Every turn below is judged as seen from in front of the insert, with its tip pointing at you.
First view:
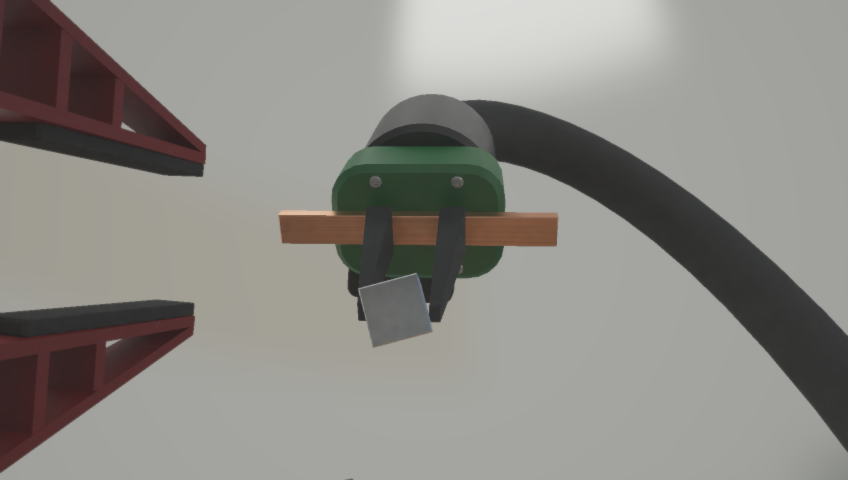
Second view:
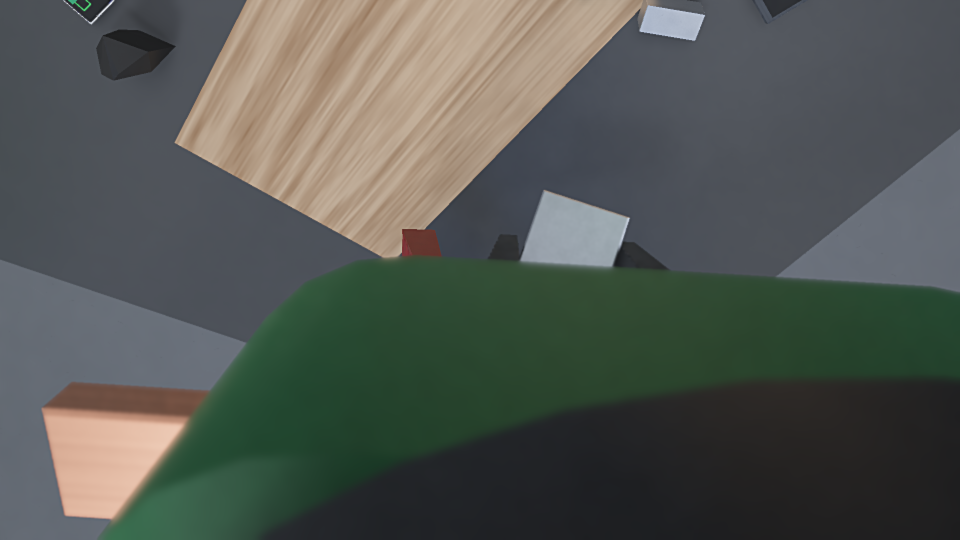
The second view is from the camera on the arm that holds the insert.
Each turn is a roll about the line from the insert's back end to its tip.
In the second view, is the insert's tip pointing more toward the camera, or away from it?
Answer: away
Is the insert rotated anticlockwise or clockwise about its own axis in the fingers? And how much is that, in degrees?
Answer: anticlockwise, 16°
